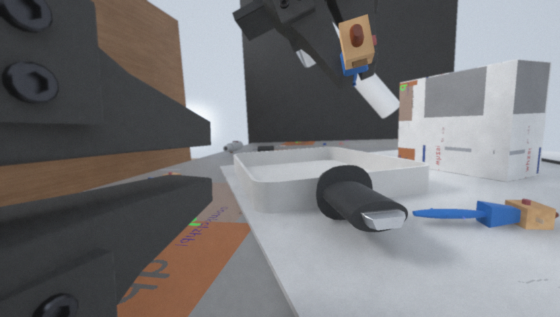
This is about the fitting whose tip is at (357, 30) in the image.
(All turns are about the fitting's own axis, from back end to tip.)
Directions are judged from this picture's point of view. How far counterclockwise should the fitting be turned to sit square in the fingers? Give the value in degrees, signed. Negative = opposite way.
10

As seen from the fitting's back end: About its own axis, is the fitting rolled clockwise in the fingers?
No

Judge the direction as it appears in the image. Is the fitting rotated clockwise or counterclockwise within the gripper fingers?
Clockwise

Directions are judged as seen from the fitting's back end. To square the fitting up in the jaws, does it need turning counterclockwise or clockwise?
Clockwise
